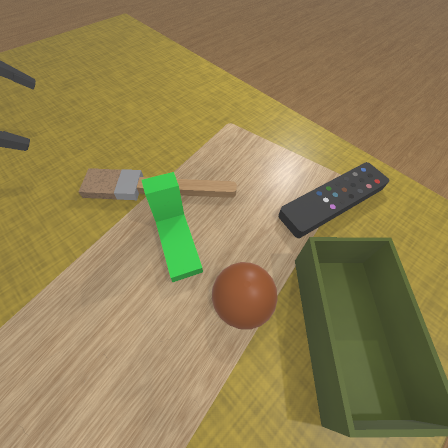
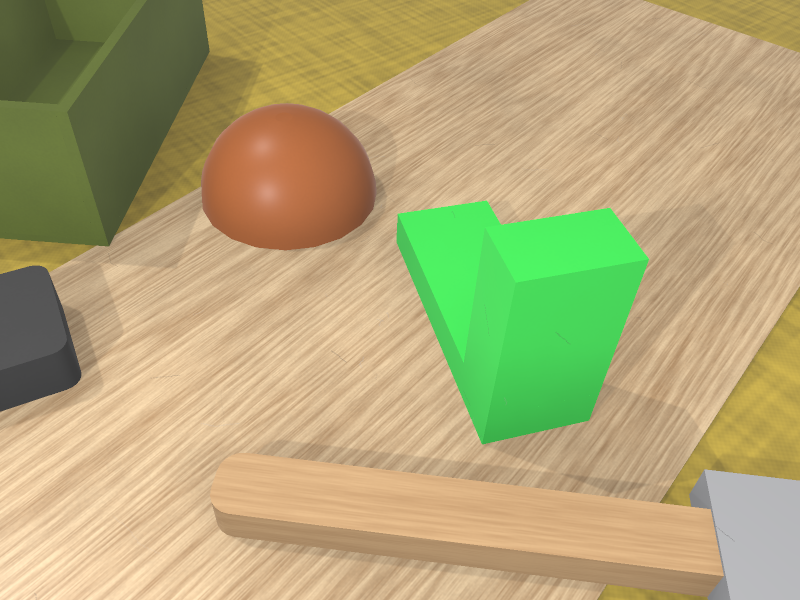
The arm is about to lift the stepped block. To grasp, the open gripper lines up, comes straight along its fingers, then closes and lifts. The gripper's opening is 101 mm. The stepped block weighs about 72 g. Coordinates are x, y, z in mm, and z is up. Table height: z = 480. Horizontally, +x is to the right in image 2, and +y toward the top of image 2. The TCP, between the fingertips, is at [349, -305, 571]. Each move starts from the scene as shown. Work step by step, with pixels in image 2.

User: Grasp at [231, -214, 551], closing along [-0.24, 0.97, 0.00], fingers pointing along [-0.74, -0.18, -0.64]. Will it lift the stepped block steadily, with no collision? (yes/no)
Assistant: Open fingertips: [570, 109] and [772, 377]
Their height above the table: 71 mm
Way in: clear.
Between the pads: nothing. They close 6 mm short of it.
Answer: no

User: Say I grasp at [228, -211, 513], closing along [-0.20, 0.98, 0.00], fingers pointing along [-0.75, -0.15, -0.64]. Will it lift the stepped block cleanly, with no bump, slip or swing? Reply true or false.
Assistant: Open fingertips: [543, 205] and [683, 470]
Their height above the table: 33 mm
Way in: clear.
The fingers overlap it by 2 mm from their tips.
They meet a corner or a slope.
That's too steep for friction to hold.
Answer: false

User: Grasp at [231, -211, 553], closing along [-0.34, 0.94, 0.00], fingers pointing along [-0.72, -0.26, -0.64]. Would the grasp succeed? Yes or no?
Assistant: Open fingertips: [553, 98] and [790, 351]
Their height above the table: 73 mm
Way in: clear.
Between the pads: nothing. They close 8 mm short of it.
Answer: No

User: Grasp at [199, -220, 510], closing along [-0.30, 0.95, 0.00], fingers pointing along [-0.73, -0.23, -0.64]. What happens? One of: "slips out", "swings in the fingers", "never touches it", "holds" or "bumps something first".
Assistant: Open fingertips: [441, 228] and [588, 502]
Their height above the table: 30 mm
Way in: clear.
The fingers overlap it by 41 mm from their tips.
Width at the pads: 20 mm
Once gripped, the pads press on it head-on.
Weight: about 72 g
Center of mass: [509, 311]
The pads can hold that.
Answer: holds
